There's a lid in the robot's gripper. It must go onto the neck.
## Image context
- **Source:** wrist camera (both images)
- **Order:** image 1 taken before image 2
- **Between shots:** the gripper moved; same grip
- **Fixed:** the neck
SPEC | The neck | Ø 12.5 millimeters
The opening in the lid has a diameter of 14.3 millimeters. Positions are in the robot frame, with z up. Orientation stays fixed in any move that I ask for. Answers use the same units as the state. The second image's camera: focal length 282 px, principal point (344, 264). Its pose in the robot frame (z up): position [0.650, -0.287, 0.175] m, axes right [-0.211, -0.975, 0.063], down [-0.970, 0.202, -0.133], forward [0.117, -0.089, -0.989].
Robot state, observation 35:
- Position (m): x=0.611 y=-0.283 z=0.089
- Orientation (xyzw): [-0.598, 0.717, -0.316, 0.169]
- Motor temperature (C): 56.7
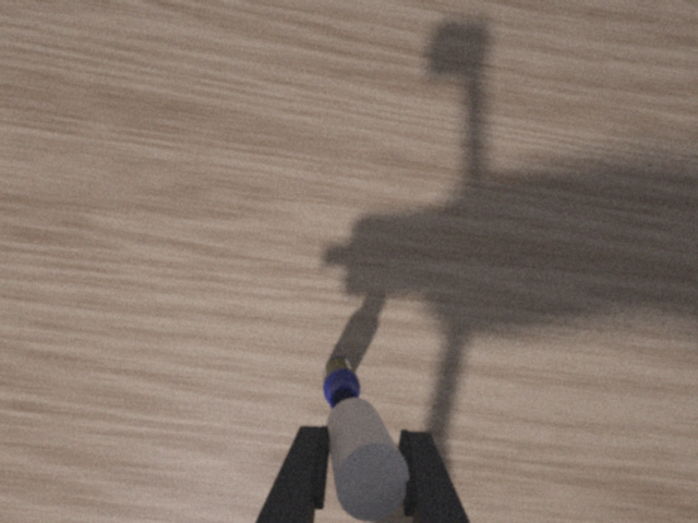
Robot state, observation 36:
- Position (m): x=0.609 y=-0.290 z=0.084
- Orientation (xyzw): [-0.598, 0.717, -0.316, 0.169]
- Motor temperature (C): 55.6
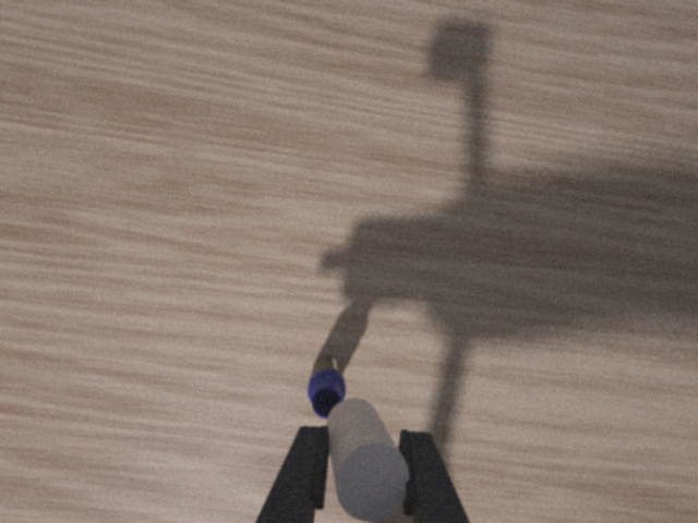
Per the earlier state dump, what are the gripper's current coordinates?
x=0.609 y=-0.290 z=0.084
